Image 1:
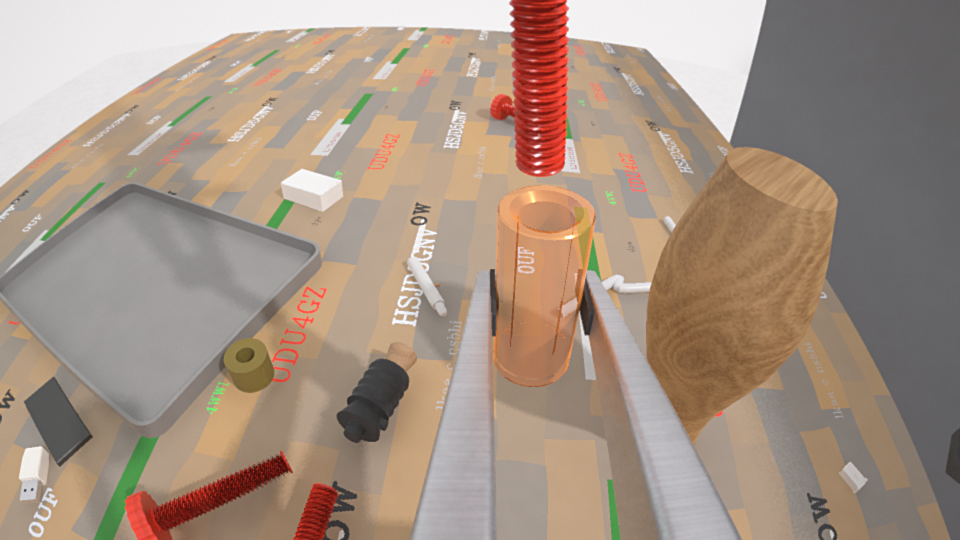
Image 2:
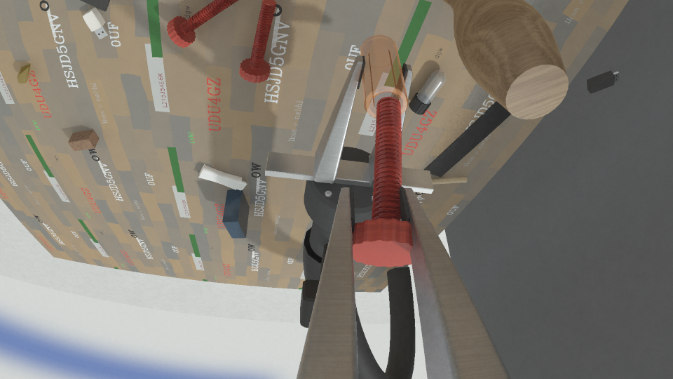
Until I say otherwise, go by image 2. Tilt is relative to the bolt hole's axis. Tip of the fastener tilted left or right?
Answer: Right
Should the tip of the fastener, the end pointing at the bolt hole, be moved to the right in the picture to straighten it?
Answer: No
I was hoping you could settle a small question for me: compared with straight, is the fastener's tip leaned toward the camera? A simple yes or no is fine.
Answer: Yes
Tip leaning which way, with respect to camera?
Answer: Toward the camera.
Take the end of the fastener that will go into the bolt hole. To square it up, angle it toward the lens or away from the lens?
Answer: Away from the lens
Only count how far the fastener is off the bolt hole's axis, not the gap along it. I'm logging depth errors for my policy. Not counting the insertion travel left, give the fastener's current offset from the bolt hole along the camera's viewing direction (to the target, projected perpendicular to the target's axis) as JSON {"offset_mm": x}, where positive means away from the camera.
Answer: {"offset_mm": -7.1}
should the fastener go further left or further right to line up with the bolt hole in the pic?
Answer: further left
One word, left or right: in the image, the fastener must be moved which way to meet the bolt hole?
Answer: left
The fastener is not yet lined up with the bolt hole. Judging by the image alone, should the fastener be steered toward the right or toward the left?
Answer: Toward the left
